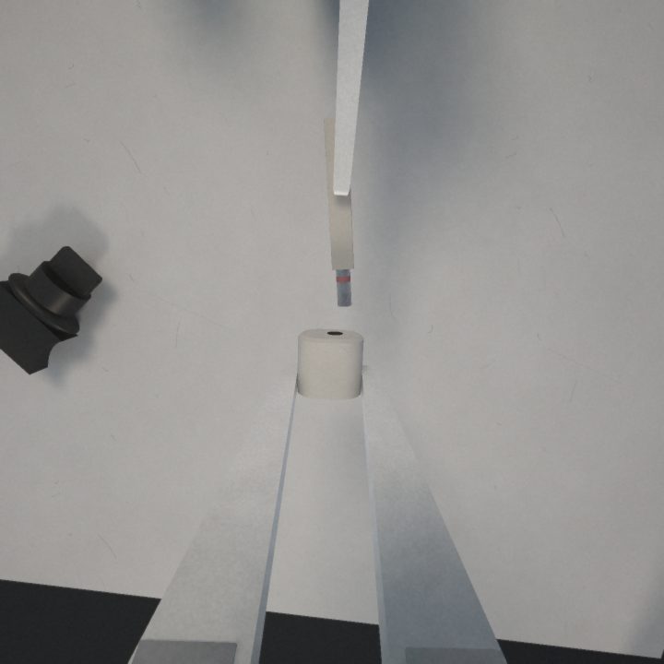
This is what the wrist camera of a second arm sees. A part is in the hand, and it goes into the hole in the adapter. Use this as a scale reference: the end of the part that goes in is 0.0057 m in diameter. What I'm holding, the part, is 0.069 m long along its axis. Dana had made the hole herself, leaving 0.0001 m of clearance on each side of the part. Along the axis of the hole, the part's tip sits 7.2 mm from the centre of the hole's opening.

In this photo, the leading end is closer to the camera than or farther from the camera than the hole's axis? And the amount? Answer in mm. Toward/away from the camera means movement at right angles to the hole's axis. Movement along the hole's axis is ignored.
18.2 mm farther
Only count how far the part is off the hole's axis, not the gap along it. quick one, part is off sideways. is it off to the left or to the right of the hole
to the right
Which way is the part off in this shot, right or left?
It's off to the right.
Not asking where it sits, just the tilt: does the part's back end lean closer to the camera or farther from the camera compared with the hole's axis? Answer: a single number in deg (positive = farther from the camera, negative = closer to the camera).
-1
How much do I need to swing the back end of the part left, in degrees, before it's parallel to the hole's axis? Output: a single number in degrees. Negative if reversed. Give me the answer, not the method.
-5
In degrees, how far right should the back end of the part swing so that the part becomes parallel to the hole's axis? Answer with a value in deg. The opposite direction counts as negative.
5
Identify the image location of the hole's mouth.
[335, 333]
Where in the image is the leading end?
[344, 305]
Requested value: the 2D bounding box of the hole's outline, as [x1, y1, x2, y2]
[327, 331, 343, 335]
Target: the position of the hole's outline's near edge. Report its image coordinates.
[334, 335]
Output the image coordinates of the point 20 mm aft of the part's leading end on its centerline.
[342, 255]
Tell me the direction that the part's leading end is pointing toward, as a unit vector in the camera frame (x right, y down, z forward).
[0.06, 0.97, 0.26]
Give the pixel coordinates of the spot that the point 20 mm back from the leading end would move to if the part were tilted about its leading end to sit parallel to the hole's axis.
[346, 255]
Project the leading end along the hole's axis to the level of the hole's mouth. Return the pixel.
[344, 322]
